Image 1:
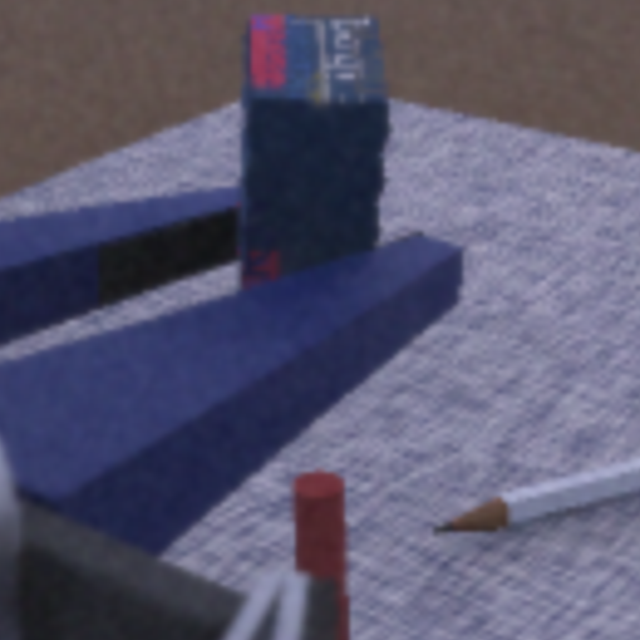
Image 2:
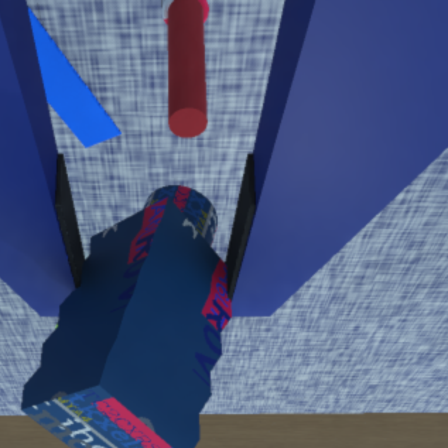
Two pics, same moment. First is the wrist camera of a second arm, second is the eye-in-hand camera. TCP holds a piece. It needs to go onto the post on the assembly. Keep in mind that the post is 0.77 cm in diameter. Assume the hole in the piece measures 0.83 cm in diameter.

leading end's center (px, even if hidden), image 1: (298, 336)
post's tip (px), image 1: (318, 483)
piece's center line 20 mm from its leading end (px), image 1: (305, 223)
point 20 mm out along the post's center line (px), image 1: (314, 360)
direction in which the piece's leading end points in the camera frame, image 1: [-0.13, 0.71, 0.69]
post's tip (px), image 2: (188, 123)
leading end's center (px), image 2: (181, 215)
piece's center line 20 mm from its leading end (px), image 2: (151, 298)
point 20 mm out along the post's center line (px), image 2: (189, 206)
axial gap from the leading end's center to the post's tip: 26.4 mm
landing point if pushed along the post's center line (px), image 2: (179, 101)
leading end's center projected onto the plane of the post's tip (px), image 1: (305, 503)
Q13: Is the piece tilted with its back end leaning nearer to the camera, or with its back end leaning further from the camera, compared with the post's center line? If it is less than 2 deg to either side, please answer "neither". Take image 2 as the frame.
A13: nearer
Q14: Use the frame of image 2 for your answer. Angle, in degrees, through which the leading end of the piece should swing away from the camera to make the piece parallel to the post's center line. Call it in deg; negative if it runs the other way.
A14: -12
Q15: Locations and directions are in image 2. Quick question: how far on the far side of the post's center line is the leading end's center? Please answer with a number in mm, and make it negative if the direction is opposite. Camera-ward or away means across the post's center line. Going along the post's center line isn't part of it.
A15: -5.5
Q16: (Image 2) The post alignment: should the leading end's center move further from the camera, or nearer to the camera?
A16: further
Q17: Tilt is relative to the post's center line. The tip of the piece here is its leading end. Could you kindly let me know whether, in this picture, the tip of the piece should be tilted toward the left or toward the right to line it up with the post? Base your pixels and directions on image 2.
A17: The tip should be tilted toward the left.
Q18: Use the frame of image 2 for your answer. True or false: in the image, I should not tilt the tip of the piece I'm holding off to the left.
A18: False
